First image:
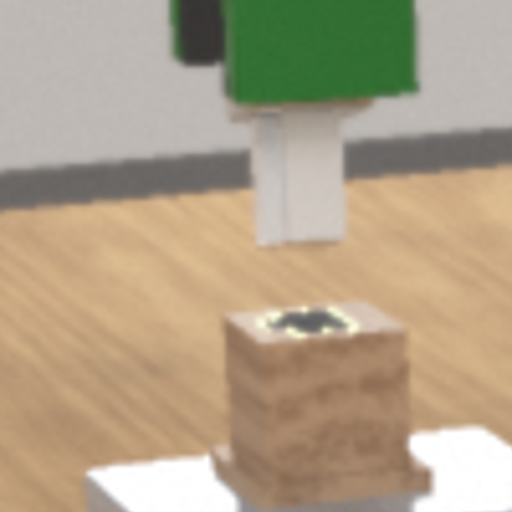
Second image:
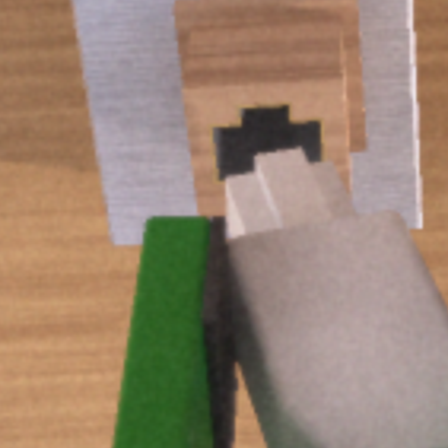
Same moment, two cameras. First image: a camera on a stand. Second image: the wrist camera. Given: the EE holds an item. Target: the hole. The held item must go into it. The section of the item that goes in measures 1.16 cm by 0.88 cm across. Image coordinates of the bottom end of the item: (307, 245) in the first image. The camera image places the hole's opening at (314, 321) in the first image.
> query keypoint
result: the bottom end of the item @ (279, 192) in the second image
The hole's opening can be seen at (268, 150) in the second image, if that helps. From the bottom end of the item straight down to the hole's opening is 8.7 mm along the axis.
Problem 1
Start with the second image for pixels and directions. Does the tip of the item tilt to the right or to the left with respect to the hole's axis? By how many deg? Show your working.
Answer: Tip at (279, 192)
30 mm back along its center line: (354, 373)
If it were straight, that would be at (272, 367)
The difference has a component of 82.5 px to the right
At about 10.77 px/mm, that's 82.5 / 10.77 = 7.7 mm
Its rear end leans asin(7.7 / 30) = 15° that way, so its tip points to the left
=> 15 degrees left
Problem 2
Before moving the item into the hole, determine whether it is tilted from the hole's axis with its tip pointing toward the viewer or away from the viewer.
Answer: Toward
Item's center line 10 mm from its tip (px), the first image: (303, 158)
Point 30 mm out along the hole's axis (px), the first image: (300, 62)
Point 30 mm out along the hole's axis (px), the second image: (259, 311)
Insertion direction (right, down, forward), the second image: [-0.02, -0.58, 0.82]
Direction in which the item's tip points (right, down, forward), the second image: [-0.27, -0.60, 0.75]
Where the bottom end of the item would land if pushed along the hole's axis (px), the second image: (281, 150)
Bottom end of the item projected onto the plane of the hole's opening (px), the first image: (311, 319)
